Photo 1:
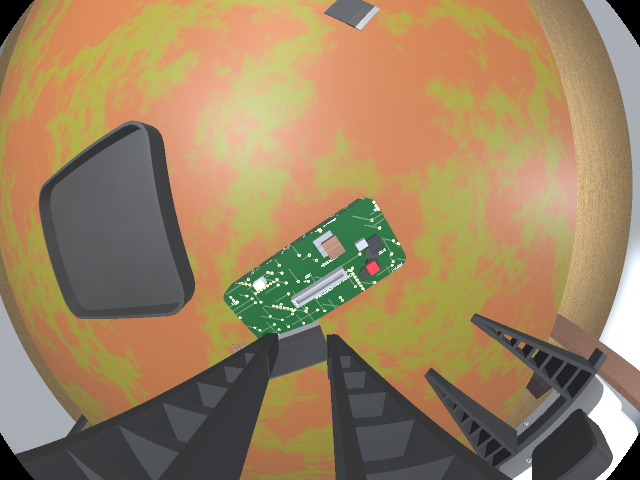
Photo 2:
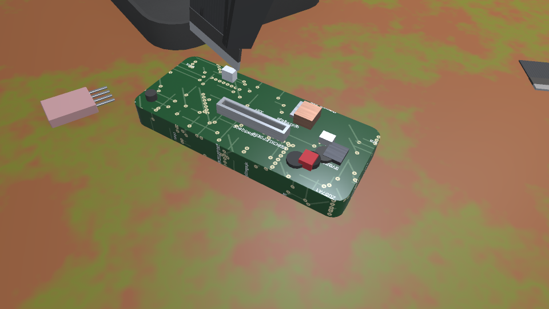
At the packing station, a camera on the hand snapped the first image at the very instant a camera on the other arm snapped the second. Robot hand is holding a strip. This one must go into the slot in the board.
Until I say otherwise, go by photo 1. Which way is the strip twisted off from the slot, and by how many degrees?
Clockwise, 16°
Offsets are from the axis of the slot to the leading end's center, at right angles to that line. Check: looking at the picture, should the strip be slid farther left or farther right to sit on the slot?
Farther right
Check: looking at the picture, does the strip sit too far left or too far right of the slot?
Too far left
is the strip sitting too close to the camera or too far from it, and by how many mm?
too far from the camera, 10 mm
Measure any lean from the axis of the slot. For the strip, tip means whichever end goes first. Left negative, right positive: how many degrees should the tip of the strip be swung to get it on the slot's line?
8°
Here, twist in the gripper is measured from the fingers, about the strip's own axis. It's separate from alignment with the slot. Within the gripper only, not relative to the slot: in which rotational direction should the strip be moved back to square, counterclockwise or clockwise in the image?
Clockwise
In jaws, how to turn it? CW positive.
+19°
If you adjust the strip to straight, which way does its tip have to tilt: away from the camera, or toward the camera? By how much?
Toward the camera, 3 degrees
